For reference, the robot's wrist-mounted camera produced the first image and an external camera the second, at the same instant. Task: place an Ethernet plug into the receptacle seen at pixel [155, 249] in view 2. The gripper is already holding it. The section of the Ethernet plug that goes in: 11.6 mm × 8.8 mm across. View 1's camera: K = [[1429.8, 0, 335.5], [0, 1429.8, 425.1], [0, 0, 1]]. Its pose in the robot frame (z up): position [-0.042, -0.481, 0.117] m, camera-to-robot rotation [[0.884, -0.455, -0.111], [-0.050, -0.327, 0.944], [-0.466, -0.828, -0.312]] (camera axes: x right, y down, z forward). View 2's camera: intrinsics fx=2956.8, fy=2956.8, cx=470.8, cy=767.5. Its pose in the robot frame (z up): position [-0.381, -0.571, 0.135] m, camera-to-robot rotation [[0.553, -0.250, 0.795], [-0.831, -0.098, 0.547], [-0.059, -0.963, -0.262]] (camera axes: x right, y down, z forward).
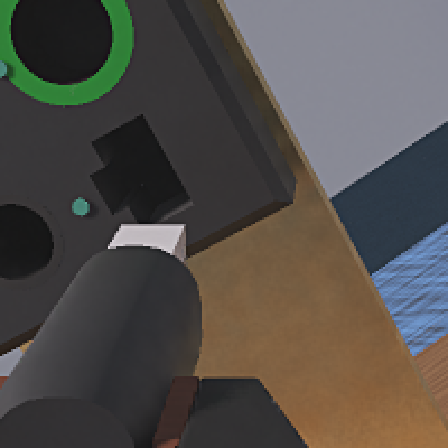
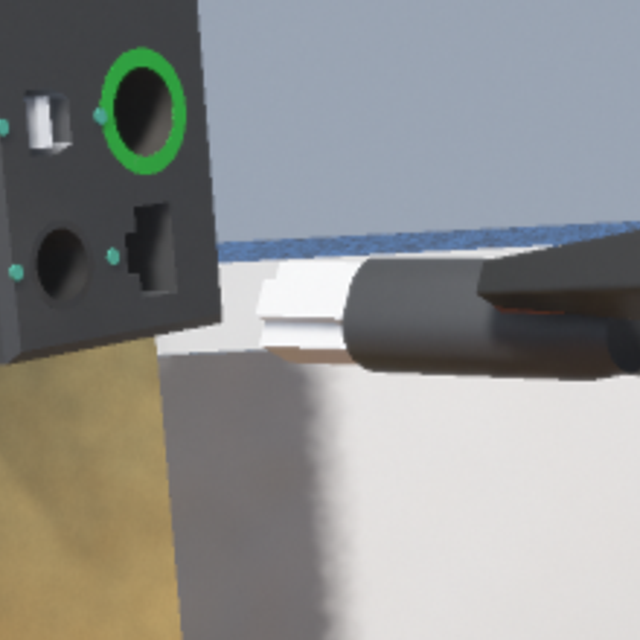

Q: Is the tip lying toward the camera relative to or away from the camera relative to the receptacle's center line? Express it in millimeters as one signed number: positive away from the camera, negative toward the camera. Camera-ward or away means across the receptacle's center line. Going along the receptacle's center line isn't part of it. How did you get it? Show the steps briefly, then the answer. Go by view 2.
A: View 2: tip at (283, 312), receptacle at (155, 249)
View 1: tip at (156, 277), receptacle at (142, 173)
Let g be the gap along the axis, d the offset away from view 2's camera, and s the offset downward in view 2
s ≈ 7.9 mm
In view 2 it looks 16.8 mm out along the axis: 0.73 g + 0.68 d - 0.01 s = 16.8
In view 1 it looks 8.3 mm out along the axis: 0.23 g - 0.81 d + 0.54 s = 8.3
Solving: g = 22.0 mm, d = 1.3 mm
Answer: 1.3

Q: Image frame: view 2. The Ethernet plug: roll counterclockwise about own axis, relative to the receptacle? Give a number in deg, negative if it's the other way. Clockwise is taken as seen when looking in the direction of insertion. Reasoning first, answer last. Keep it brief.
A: Across its tip, its midline runs from (273, 354) to (294, 270)
Matched to the receptacle, that would run from (287, 356) to (280, 268)
So it's rolled about 28° clockwise
Answer: -28
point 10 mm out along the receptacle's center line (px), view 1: (131, 190)
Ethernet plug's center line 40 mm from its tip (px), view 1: (97, 404)
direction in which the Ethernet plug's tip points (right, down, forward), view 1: [0.00, -0.35, 0.94]
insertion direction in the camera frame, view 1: [0.00, -0.35, 0.94]
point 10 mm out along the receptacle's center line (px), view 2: (210, 250)
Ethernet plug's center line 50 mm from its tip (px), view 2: (596, 320)
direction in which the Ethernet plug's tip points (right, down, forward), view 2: [-0.80, -0.11, 0.59]
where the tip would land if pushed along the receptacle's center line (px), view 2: (161, 309)
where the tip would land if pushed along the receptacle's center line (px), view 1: (177, 231)

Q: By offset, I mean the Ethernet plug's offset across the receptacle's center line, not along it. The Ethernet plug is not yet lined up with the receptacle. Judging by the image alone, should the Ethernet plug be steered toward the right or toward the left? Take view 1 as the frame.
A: Toward the left
